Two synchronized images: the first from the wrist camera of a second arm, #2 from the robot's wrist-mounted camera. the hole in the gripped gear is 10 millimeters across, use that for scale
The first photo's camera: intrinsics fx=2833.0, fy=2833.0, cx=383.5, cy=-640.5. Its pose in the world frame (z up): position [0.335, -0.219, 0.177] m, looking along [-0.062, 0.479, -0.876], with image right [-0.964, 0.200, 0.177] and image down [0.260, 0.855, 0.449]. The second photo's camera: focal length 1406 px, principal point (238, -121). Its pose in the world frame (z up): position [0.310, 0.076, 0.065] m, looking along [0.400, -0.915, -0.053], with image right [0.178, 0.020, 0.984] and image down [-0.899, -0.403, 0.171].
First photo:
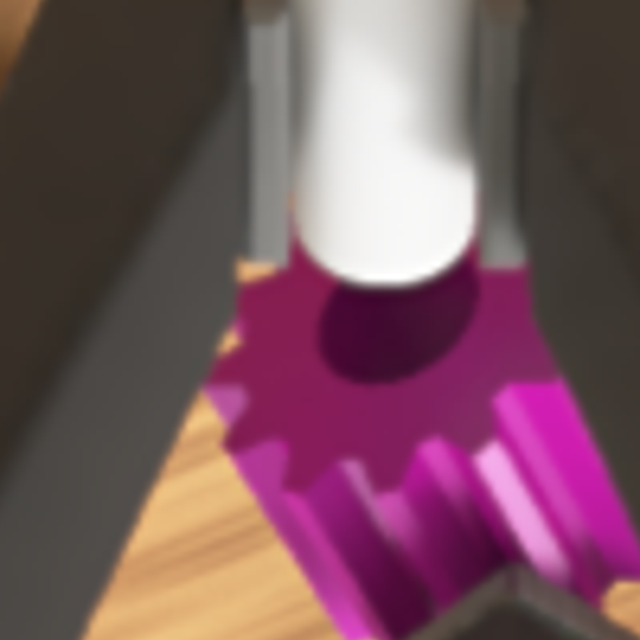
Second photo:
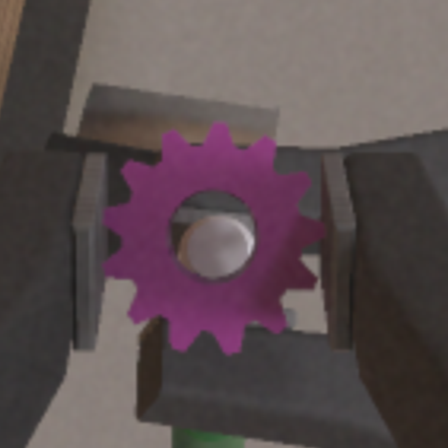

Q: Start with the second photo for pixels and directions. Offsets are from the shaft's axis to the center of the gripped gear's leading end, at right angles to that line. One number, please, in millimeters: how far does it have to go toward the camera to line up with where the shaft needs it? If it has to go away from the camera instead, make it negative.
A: -0.8 mm

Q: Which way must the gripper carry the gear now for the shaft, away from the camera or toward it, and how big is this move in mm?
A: Away from the camera, 0.8 mm.

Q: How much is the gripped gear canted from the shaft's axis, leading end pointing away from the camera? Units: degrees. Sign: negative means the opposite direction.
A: 22.0

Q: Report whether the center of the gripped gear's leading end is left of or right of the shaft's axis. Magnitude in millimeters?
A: Left, 0.7 mm
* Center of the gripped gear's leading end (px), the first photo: (397, 311)
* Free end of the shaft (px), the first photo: (383, 229)
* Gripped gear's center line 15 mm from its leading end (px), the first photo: (491, 476)
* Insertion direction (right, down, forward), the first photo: [0.00, -0.88, -0.48]
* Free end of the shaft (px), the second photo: (217, 249)
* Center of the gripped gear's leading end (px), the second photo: (212, 234)
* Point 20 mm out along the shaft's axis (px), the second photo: (221, 185)
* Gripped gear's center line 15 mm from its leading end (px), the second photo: (212, 236)
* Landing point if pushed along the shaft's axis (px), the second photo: (211, 255)
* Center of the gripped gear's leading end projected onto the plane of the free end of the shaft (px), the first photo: (397, 219)
